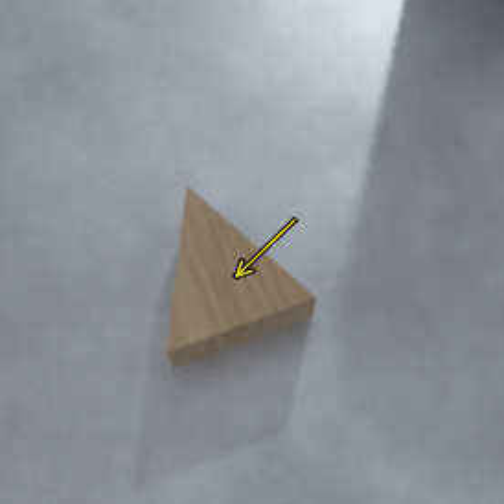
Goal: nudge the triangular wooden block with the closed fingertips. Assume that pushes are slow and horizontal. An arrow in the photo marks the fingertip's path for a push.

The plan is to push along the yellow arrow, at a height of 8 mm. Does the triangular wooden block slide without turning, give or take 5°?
Yes.
